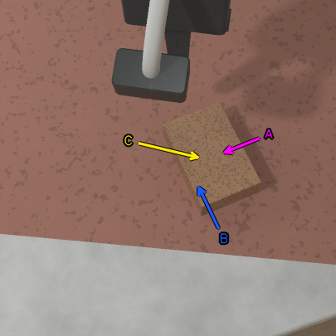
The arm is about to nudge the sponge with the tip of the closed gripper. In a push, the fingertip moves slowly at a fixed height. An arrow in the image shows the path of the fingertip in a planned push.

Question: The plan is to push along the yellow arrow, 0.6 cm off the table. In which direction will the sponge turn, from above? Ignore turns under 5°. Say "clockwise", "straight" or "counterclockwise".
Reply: clockwise
